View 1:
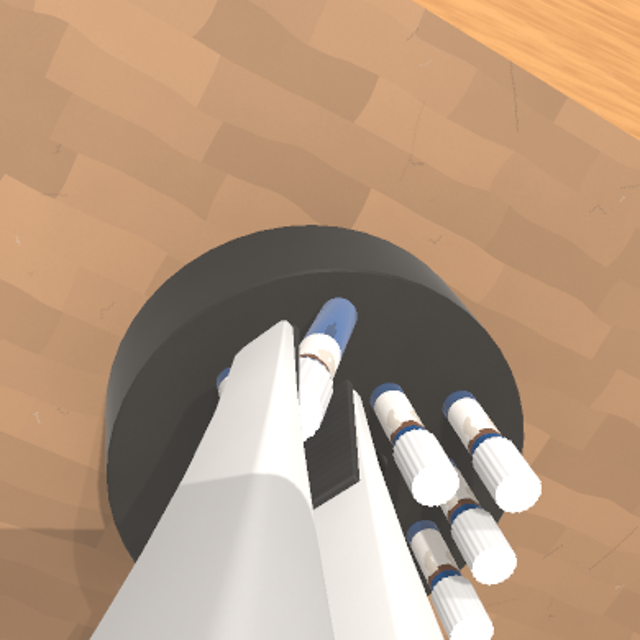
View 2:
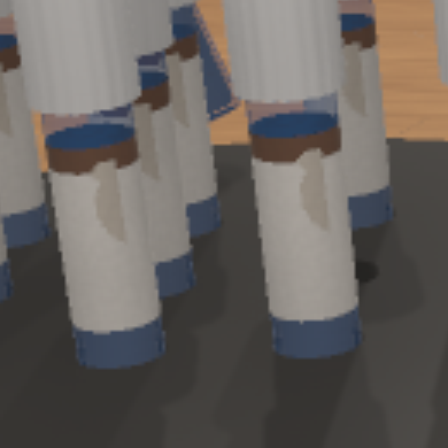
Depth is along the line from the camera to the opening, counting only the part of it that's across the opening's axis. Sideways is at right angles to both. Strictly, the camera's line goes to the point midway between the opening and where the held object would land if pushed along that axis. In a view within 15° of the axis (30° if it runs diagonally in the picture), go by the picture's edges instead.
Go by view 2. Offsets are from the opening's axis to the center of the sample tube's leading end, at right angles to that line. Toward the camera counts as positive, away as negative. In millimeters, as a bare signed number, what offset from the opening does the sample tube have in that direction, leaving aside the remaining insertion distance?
-43.0
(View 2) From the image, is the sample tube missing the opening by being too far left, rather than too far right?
Yes
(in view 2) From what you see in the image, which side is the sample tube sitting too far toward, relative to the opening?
The left
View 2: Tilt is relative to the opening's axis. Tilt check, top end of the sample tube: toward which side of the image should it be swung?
Right
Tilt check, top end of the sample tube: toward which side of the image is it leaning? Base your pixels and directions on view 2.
Left
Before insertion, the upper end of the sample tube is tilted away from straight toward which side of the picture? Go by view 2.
Left
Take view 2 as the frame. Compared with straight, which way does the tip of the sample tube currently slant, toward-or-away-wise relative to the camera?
Toward the camera
